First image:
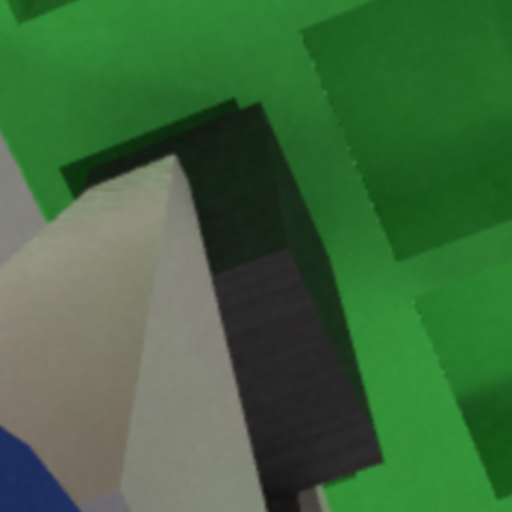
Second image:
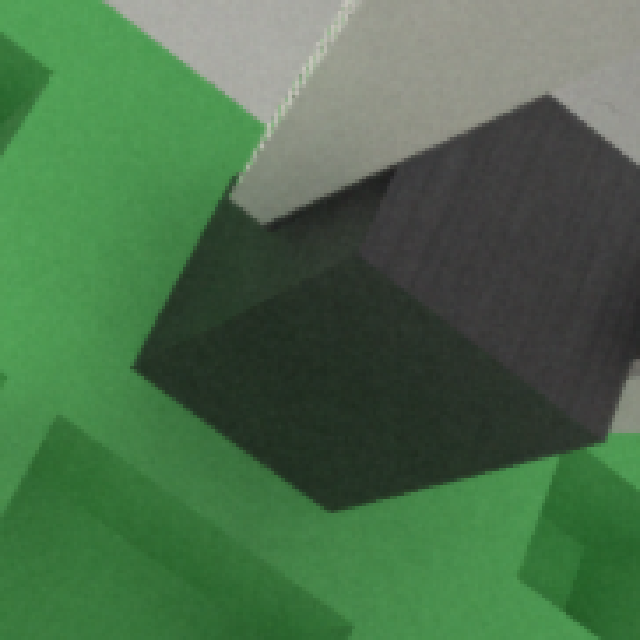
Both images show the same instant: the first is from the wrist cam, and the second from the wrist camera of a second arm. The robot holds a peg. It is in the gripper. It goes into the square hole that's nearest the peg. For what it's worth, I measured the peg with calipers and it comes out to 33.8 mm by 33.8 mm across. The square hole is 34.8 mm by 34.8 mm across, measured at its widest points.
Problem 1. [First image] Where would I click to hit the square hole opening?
(184, 214)
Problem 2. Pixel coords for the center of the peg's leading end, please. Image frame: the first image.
(210, 215)
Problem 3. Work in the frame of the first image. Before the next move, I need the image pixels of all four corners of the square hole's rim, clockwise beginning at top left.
(57, 167), (235, 96), (307, 259), (136, 324)
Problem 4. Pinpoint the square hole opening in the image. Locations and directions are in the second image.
(301, 324)
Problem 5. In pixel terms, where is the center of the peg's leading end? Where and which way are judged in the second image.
(279, 341)
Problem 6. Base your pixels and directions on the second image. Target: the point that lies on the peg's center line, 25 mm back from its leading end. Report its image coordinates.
(390, 290)
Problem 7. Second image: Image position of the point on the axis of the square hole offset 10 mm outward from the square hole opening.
(343, 305)
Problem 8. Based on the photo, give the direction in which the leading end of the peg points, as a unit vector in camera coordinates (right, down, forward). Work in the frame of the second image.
[-0.38, 0.32, 0.87]
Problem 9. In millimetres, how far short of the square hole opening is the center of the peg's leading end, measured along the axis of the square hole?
0 mm
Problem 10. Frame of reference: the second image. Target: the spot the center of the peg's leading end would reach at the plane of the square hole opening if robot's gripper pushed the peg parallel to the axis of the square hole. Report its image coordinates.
(278, 341)
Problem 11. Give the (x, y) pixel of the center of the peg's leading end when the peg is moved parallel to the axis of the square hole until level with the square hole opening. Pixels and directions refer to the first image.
(210, 214)
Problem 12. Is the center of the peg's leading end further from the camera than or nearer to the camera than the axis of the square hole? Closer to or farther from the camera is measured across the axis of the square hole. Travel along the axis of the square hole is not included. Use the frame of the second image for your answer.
Nearer
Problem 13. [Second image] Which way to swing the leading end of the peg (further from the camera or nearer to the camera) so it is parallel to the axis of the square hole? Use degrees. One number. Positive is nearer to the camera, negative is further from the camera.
0
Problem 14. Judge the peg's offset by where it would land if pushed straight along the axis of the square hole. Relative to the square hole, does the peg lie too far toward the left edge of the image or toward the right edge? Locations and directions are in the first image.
It lies too far toward the right edge.
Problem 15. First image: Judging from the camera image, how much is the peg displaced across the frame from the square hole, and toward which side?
5 mm toward the right
